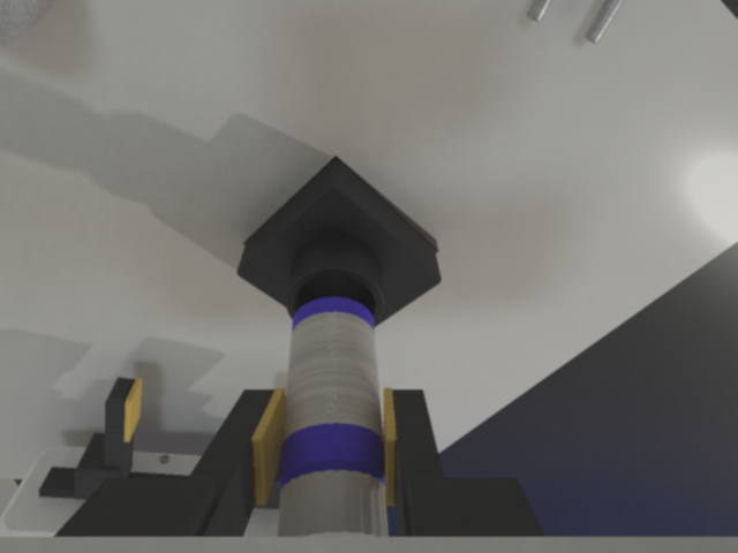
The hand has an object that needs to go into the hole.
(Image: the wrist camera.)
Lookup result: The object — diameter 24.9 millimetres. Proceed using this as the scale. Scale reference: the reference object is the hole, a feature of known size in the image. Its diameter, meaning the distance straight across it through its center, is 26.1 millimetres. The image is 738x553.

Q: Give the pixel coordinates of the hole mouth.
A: x=335, y=306
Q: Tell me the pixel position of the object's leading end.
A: x=333, y=320
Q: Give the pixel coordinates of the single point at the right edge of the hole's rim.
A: x=375, y=308
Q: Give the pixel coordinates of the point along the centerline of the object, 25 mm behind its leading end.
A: x=333, y=389
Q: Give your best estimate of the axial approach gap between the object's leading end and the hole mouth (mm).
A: 6.2
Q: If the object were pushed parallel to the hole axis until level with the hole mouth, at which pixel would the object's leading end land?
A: x=334, y=306
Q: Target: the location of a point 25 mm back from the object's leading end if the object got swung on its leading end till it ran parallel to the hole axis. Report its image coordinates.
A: x=329, y=386
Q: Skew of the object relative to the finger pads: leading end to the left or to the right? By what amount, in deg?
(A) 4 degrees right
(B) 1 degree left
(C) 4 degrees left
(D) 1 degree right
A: C
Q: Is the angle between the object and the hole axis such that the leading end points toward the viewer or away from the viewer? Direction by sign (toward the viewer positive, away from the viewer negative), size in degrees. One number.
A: 4
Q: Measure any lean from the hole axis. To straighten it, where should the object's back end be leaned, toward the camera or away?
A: It should be leaned toward the camera.
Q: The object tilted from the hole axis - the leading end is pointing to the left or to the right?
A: left
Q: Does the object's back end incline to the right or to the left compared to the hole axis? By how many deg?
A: 2 degrees right
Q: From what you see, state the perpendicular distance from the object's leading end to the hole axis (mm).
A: 0.4
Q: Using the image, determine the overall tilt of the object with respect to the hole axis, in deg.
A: 5
